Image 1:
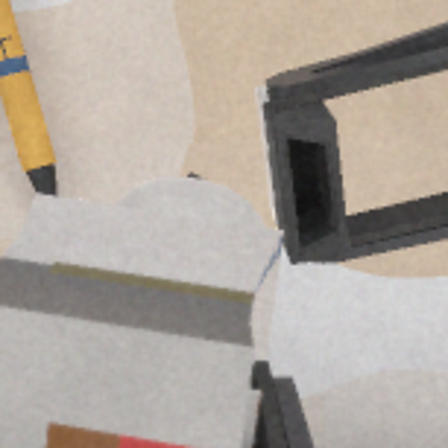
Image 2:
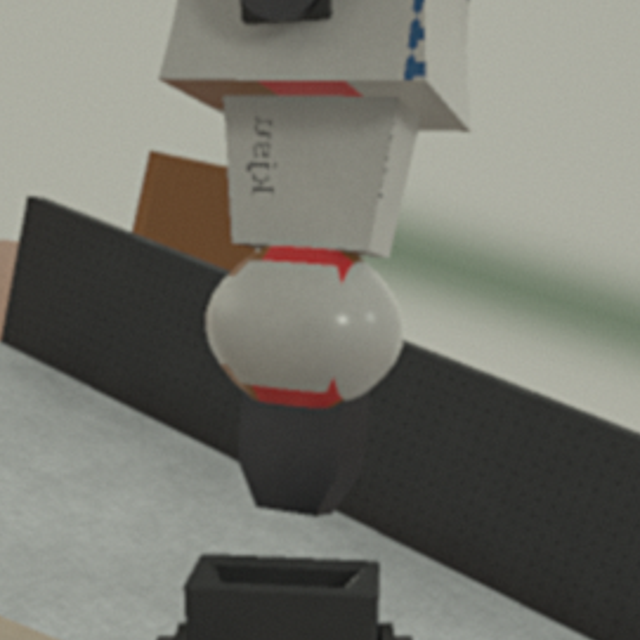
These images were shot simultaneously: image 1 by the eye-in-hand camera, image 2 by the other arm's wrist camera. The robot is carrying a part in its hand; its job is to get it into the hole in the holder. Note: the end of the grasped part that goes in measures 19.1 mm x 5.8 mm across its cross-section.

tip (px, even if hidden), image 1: [207, 220]
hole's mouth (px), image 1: [312, 192]
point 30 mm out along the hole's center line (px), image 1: [343, 257]
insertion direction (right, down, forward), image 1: [-0.03, -0.27, 0.96]
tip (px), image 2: [289, 510]
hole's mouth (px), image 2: [284, 572]
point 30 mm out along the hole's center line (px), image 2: [281, 341]
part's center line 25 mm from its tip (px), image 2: [304, 337]
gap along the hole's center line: 1.5 mm
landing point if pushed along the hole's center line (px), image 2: [289, 519]
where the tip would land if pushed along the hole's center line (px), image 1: [207, 217]
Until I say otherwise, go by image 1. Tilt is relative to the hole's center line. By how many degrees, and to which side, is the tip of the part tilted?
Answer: 10° to the right
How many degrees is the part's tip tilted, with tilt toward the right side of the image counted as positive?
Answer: 10°
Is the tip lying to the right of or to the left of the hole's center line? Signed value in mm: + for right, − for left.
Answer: -17.6
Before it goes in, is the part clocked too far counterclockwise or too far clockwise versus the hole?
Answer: clockwise
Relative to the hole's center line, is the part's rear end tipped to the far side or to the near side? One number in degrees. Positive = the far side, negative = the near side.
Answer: -6
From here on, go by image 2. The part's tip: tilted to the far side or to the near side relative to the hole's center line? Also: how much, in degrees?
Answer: near side, 10°
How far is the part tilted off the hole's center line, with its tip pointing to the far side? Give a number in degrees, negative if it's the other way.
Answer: -10
